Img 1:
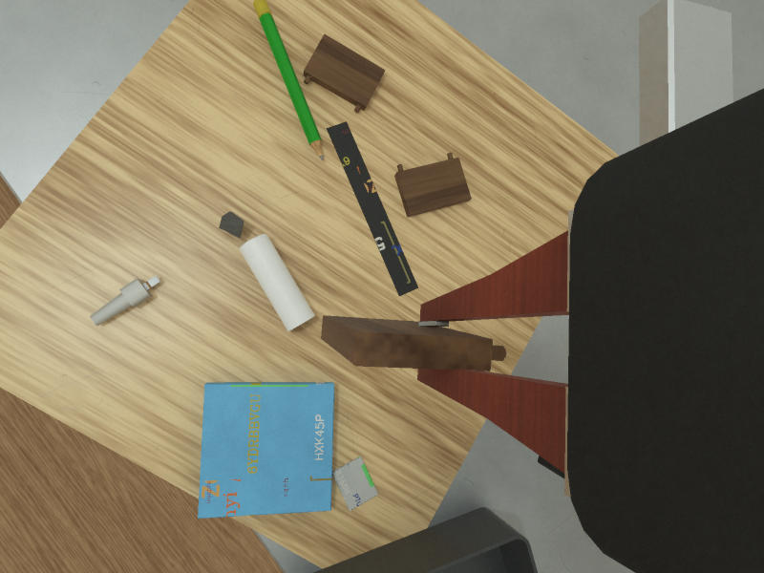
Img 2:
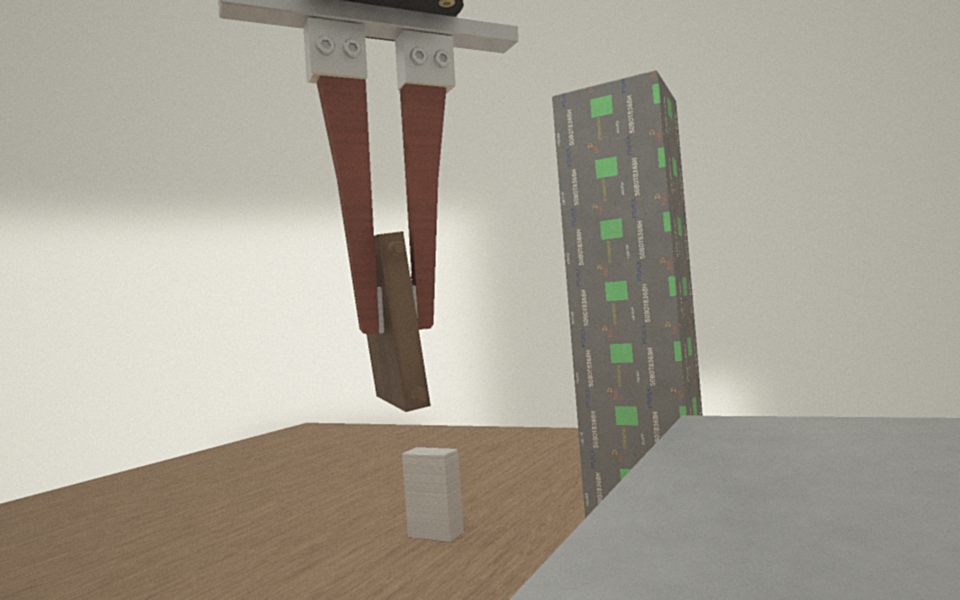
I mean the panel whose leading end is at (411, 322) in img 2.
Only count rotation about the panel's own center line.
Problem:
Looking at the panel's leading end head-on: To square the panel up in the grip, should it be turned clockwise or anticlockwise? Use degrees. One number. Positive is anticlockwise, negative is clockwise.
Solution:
-6.0
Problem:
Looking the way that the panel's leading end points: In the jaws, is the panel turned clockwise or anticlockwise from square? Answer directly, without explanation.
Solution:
clockwise
